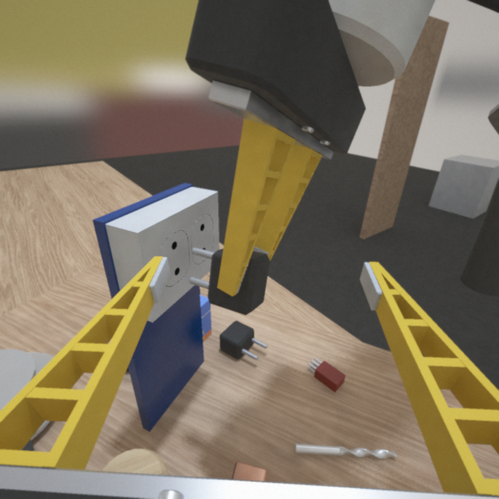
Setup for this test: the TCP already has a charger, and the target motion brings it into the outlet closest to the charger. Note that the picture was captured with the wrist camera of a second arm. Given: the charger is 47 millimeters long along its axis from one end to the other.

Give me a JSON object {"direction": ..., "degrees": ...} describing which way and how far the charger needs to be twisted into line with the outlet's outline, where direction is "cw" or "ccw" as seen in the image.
{"direction": "ccw", "degrees": 16}
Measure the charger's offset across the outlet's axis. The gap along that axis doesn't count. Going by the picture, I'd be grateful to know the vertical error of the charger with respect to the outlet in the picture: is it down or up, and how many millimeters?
Down, 1 mm
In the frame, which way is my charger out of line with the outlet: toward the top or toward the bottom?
bottom
